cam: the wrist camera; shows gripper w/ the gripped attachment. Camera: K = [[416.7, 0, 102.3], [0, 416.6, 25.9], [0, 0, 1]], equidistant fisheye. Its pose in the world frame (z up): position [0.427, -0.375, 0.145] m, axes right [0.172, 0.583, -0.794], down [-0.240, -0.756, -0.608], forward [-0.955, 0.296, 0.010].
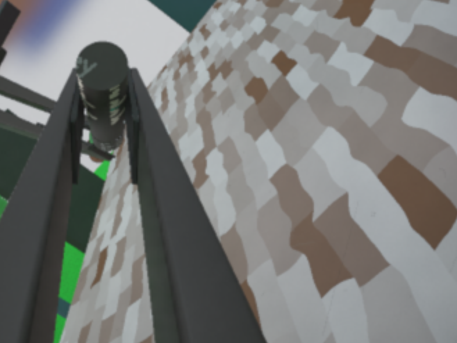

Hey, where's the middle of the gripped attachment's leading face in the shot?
(107, 135)
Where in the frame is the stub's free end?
(96, 135)
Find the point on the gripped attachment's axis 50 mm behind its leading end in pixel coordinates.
(104, 96)
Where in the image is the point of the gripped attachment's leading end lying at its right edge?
(123, 135)
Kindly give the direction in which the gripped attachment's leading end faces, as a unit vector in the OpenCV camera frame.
[0.03, 0.46, 0.89]
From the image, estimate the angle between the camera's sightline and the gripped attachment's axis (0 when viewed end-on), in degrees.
13°
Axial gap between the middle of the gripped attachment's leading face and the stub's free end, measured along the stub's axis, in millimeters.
Can't tell exactly when looking along the axis: roughly 0 to 8 mm. A side view would help.
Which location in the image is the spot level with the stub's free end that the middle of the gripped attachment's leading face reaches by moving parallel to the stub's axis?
(107, 136)
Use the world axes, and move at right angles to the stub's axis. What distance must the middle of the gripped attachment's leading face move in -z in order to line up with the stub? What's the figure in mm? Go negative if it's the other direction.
-3.6
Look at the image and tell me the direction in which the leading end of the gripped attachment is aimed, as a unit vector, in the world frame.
[-0.95, -0.07, -0.30]
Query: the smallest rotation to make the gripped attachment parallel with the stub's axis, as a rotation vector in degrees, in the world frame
[1, 5, -4]
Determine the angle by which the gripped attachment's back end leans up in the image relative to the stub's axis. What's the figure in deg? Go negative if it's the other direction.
7
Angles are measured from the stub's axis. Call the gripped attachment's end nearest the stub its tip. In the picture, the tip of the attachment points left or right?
right
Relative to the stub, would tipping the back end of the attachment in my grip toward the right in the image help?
Yes
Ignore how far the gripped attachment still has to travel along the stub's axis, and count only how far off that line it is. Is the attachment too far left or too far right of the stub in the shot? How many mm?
Right, 4.3 mm
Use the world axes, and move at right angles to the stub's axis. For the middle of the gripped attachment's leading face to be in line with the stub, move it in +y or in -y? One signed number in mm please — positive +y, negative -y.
-2.3
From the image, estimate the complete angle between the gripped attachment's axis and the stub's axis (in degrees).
7°
